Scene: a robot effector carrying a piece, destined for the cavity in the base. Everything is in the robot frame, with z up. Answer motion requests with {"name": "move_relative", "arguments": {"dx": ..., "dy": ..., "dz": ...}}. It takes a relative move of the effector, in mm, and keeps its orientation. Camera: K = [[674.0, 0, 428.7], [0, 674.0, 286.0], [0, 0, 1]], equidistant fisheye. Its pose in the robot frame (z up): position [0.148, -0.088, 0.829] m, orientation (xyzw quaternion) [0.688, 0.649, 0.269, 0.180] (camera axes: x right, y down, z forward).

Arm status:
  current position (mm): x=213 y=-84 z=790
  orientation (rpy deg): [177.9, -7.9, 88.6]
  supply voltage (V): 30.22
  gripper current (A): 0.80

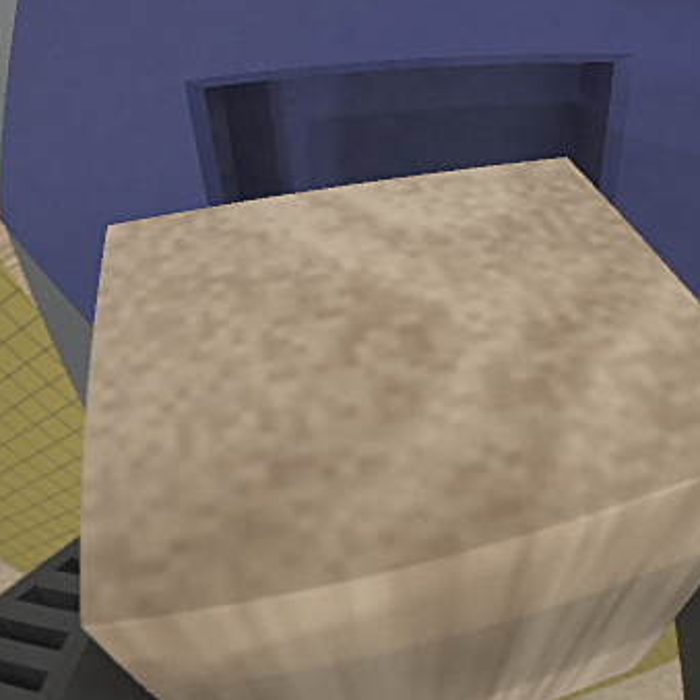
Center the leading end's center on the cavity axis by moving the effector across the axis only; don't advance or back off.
{"name": "move_relative", "arguments": {"dx": -5, "dy": 11, "dz": 0}}

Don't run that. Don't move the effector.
{"name": "move_relative", "arguments": {"dx": 0, "dy": 0, "dz": 0}}
